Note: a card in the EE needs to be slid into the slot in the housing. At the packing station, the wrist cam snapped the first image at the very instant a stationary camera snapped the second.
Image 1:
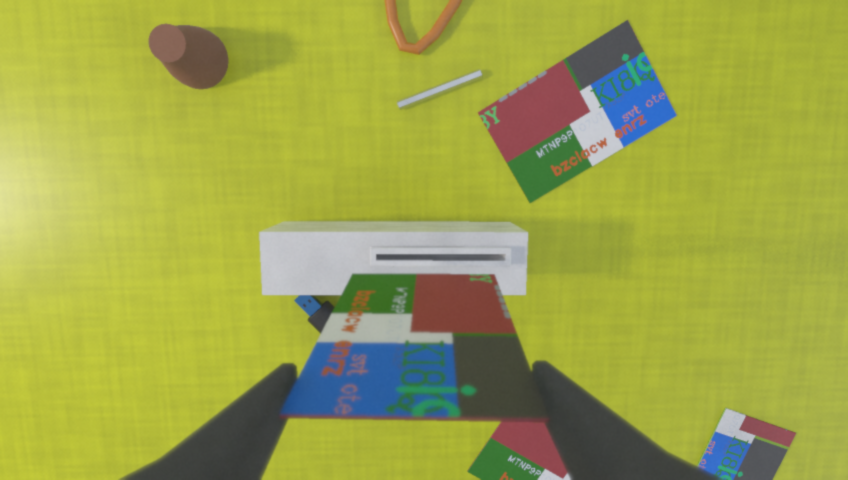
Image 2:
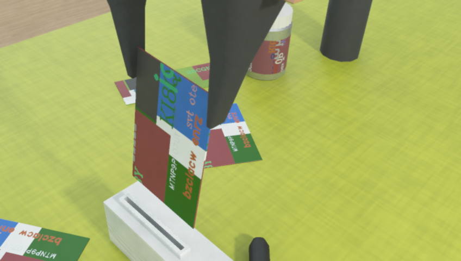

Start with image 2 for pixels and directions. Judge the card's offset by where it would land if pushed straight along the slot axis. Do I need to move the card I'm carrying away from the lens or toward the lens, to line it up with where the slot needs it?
I need to move it away from the lens.
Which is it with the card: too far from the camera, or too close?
Too close to the camera, 5.5 mm.
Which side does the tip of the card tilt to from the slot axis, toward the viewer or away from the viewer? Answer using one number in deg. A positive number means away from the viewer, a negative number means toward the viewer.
-2
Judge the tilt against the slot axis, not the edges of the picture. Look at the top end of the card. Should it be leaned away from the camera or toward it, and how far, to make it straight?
Toward the camera, 2 degrees
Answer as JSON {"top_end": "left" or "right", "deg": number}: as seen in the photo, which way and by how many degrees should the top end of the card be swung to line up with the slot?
{"top_end": "left", "deg": 7}
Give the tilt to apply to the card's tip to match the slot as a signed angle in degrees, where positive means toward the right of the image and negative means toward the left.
+7°
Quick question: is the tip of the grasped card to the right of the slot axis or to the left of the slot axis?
right
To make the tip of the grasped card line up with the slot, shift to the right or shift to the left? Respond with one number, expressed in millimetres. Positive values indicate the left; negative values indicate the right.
6.3
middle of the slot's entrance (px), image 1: x=440, y=257
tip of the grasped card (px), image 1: x=423, y=274
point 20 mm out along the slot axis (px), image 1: x=443, y=267
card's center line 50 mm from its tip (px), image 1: x=418, y=335
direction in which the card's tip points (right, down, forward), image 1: [0.03, -0.25, 0.97]
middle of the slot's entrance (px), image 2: x=152, y=221
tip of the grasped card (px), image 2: x=161, y=200
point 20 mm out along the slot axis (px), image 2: x=150, y=199
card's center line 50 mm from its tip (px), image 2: x=168, y=131
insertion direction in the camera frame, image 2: [-0.05, 0.78, 0.62]
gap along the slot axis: 24.0 mm
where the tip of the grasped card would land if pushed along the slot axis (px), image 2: x=163, y=227
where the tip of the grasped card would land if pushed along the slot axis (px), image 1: x=422, y=261
